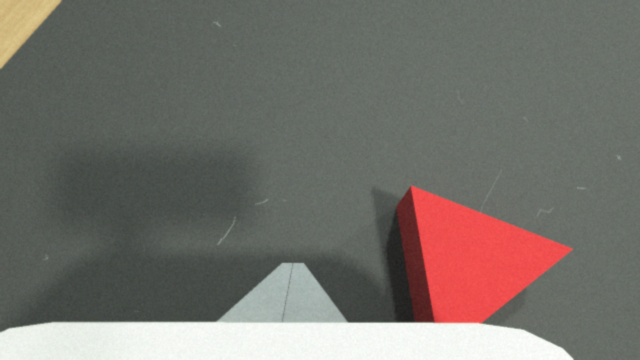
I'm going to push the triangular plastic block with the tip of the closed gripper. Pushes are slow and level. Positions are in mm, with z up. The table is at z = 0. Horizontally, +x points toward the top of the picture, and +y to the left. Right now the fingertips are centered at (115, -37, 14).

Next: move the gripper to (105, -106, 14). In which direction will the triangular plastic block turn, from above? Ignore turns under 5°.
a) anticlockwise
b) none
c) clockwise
a

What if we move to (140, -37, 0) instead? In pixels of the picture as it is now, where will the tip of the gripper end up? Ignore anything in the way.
(297, 213)

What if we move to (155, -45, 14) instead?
(317, 162)

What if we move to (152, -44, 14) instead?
(314, 171)
